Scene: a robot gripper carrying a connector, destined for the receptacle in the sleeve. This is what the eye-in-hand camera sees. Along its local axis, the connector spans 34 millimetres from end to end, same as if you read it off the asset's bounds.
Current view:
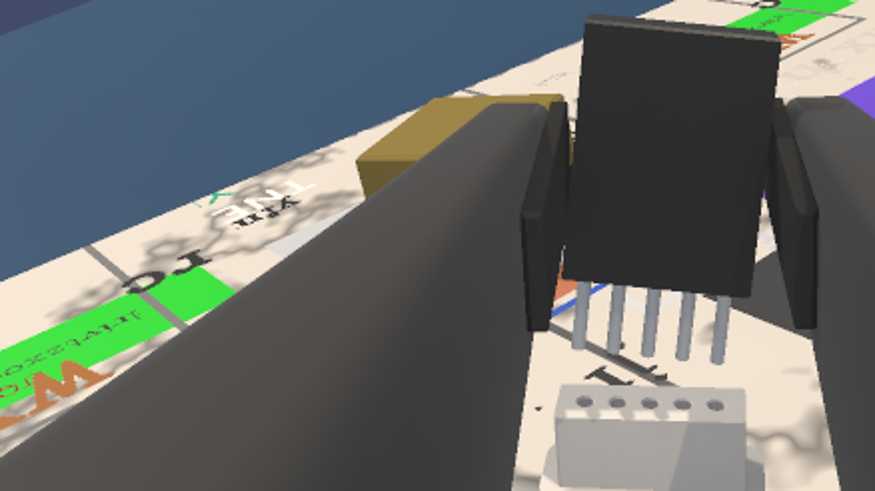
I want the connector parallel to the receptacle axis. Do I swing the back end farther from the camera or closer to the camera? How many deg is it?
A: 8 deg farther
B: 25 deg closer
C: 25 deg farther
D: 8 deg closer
D
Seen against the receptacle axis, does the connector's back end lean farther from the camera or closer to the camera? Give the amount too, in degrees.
8 deg farther
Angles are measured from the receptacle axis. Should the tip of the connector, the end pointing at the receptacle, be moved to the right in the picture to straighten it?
Yes
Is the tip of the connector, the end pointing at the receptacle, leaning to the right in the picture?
No
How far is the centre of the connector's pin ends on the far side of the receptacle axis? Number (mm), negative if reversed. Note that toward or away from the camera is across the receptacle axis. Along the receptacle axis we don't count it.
-5
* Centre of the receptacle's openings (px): (650, 402)
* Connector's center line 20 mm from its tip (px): (668, 163)
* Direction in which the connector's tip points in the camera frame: [-0.09, 0.98, 0.18]
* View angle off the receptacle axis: 55 deg
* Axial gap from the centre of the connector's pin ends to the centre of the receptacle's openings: 9 mm
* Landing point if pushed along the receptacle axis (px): (649, 429)
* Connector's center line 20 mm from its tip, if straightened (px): (641, 172)
